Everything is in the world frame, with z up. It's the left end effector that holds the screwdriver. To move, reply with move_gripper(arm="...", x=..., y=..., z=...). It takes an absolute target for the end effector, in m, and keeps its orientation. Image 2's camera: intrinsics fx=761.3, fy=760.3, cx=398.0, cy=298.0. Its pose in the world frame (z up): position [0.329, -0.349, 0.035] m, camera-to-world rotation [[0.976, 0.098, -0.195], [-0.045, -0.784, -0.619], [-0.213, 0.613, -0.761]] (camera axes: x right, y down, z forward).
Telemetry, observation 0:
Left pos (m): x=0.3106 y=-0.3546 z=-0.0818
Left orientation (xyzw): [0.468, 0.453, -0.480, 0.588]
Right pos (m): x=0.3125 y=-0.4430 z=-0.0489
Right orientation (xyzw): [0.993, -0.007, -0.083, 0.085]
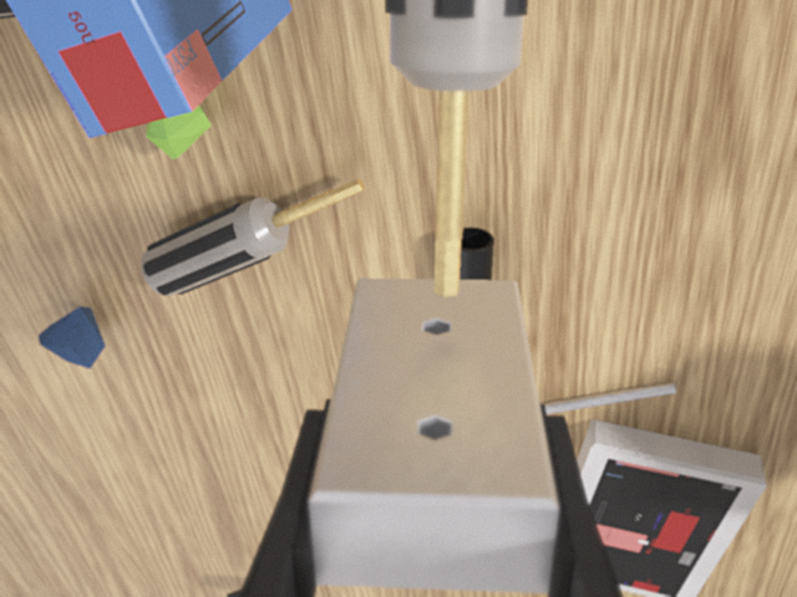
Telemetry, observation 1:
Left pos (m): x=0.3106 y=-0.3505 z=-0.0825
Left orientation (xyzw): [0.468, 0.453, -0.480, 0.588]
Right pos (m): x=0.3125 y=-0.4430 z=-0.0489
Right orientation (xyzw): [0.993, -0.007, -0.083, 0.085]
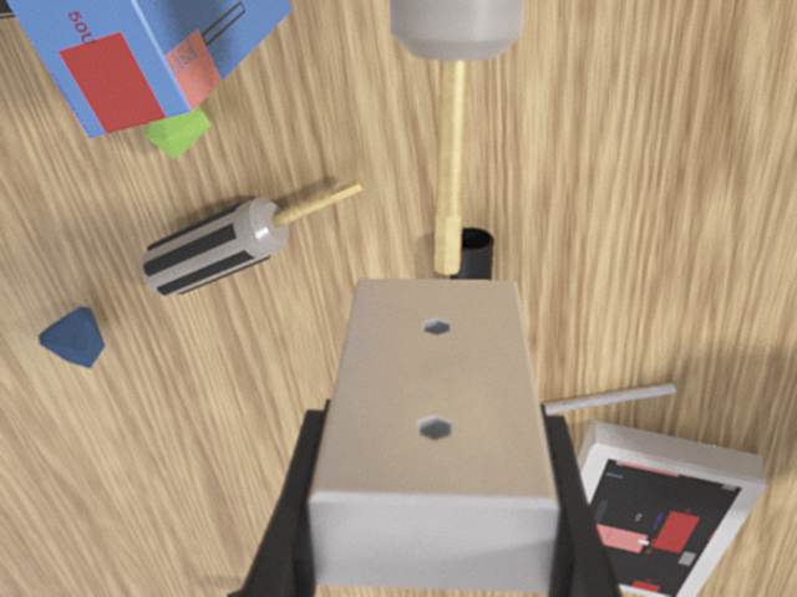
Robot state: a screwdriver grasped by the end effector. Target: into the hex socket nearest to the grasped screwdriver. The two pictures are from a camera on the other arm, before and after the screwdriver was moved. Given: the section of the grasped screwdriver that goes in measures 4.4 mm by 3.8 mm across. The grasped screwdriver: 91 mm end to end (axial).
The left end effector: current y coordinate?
-0.3505 m
